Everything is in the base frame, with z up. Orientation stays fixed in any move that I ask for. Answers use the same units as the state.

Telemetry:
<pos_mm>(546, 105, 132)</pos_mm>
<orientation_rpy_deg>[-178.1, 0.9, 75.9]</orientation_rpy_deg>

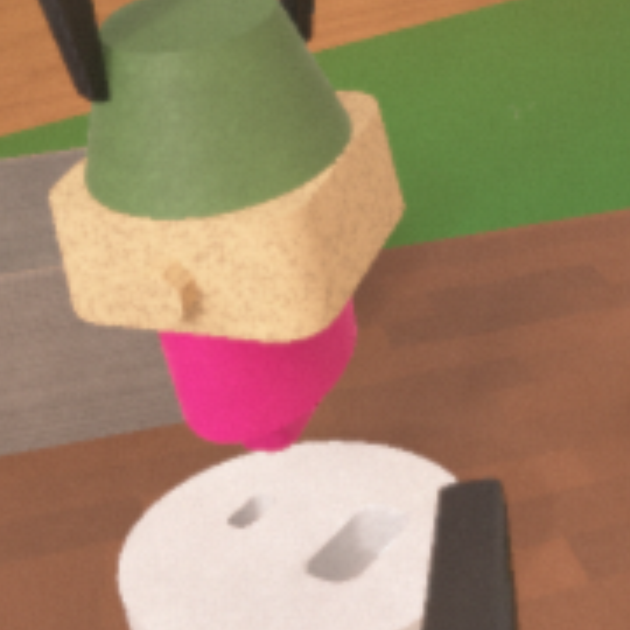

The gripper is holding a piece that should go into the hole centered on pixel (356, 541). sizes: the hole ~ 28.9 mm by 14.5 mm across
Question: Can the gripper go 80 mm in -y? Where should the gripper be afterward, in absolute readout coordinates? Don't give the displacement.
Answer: (546, 25, 132)
